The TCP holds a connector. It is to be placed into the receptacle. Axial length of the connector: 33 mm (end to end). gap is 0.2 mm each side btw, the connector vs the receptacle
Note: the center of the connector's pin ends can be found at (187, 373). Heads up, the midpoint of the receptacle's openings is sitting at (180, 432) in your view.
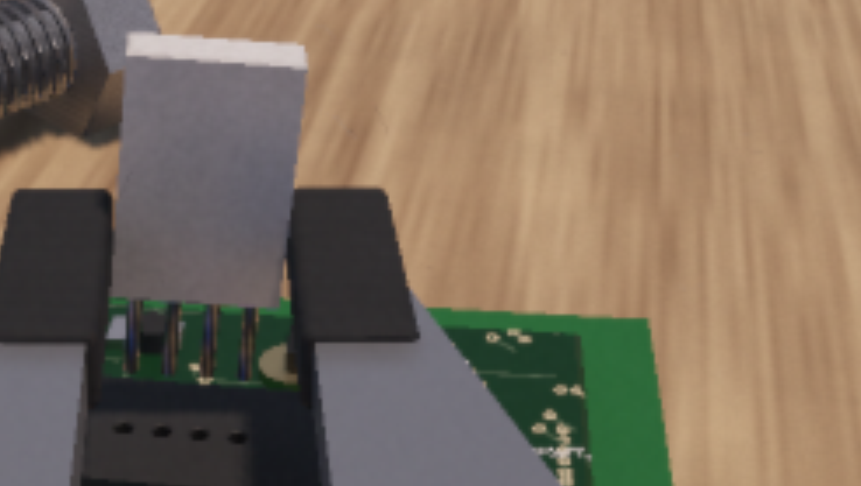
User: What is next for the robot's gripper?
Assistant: Tilt the connector's upper end 5° to the left, pivoting on its bottom. Roll it 9° clockwise, as seen from its upper end. Move the connector 1 mm to the left and 4 mm toward the viewer. Then slide it straight in.
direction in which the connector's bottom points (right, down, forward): [-0.09, 0.91, 0.40]
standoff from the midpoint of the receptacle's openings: 4 mm
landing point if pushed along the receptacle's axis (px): (187, 405)
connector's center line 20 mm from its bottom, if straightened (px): (184, 181)
